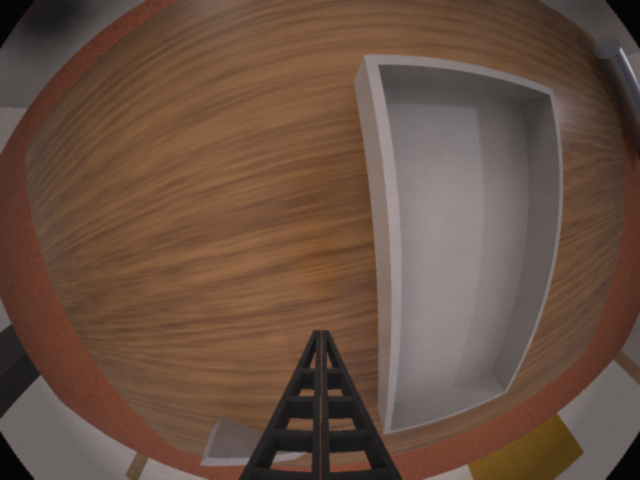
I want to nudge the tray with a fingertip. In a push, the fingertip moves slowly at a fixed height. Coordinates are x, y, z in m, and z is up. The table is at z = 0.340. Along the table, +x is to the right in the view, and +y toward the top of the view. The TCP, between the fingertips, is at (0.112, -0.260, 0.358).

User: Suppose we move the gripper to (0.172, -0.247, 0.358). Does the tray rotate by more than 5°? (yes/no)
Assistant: no
